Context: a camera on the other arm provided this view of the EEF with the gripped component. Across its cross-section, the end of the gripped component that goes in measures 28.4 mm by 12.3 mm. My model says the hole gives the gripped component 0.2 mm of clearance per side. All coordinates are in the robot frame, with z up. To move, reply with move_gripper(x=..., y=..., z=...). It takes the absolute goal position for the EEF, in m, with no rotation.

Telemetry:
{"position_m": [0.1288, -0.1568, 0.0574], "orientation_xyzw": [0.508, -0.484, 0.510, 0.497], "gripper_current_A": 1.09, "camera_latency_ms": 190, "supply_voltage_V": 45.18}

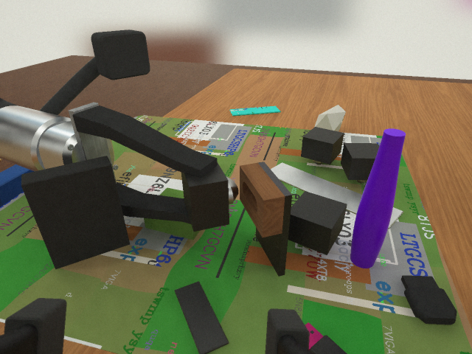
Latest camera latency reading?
190 ms
